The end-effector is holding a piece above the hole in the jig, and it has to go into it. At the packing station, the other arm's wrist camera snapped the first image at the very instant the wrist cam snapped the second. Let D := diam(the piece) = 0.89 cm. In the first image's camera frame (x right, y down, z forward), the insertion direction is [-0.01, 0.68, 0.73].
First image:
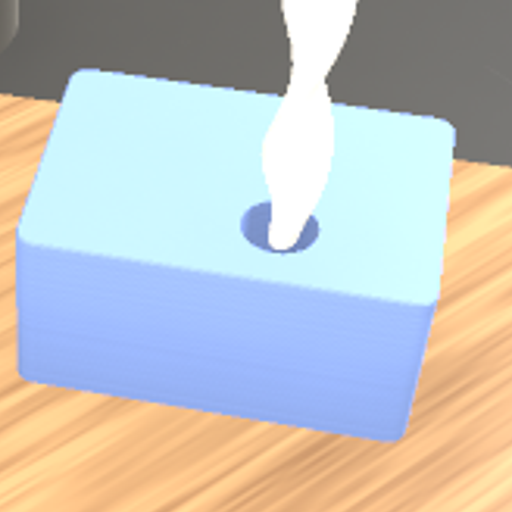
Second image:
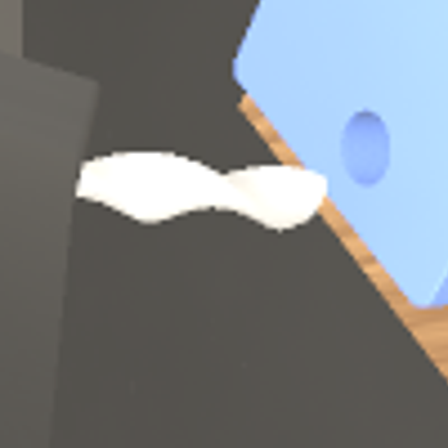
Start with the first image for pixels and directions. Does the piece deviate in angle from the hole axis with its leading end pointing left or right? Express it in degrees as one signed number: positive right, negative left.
0
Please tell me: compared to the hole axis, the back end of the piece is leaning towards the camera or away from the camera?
Away
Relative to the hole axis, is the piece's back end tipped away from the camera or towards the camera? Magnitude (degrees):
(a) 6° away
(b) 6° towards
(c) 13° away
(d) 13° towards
a
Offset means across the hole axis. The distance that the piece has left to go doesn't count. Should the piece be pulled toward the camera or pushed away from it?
pushed
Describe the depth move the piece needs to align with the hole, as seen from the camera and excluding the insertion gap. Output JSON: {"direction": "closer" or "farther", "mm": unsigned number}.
{"direction": "farther", "mm": 8.5}
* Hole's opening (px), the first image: (279, 226)
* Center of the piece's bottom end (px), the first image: (285, 231)
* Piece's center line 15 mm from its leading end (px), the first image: (299, 133)
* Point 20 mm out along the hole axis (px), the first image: (296, 110)
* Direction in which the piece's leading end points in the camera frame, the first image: [-0.03, 0.75, 0.66]
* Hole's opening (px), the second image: (365, 148)
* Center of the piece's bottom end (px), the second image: (309, 200)
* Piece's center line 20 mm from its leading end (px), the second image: (199, 190)
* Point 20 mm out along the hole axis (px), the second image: (253, 148)
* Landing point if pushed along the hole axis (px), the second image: (346, 198)
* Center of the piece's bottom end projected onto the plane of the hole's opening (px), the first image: (279, 269)
